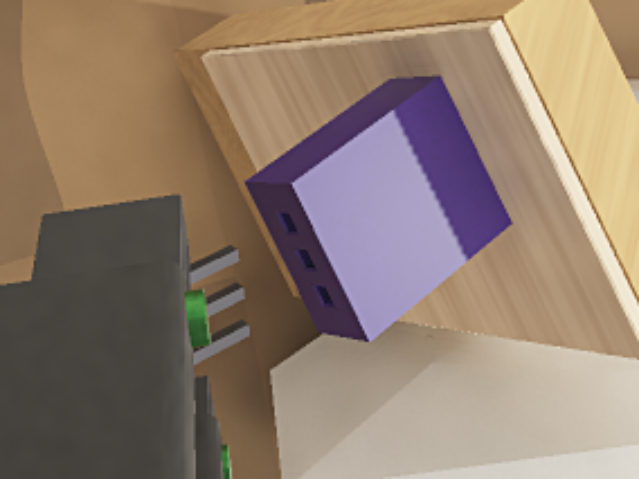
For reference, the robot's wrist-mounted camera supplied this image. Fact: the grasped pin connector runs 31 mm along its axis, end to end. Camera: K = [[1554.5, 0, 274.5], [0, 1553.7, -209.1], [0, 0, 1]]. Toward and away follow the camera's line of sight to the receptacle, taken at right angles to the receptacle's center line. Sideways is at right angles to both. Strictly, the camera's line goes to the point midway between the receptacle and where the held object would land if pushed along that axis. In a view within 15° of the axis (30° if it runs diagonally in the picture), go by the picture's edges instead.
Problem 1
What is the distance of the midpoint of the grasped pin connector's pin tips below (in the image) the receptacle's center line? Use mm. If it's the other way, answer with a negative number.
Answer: -1.9
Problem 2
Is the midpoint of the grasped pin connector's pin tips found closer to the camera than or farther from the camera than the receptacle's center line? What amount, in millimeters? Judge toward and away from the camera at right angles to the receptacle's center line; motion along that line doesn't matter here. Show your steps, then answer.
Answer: Tip at [240, 290], receptacle at [305, 260]
Gap along the axis ≈ 8.5 mm
Pushed straight in, it lands at [292, 250]
Its miss has a component of 5.5 px farther from the camera
Scale that way ≈ 3.44 px/mm
Offset = 5.5 / 3.44 = 1.6 mm
Final answer: 1.6 mm farther
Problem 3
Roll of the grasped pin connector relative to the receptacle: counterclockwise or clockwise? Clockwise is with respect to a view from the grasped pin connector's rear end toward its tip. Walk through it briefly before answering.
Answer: Across its tip, its midline runs from [234, 247] to [246, 332]
Matched to the receptacle, that would run from [225, 243] to [255, 336]
So it's rolled about 19° clockwise
Final answer: clockwise
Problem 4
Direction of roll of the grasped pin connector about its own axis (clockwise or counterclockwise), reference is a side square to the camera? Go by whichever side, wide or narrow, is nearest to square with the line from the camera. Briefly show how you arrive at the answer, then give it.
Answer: Across its tip, its midline runs from [234, 247] to [246, 332]
Square to the camera, that would run from [219, 244] to [261, 336]
So it's rolled about 35° clockwise
Final answer: clockwise
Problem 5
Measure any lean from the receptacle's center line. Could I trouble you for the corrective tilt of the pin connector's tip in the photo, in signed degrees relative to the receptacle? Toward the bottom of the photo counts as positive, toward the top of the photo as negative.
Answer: -9°
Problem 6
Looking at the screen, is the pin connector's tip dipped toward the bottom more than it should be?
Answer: Yes
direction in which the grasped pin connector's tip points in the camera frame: [0.81, -0.24, 0.54]
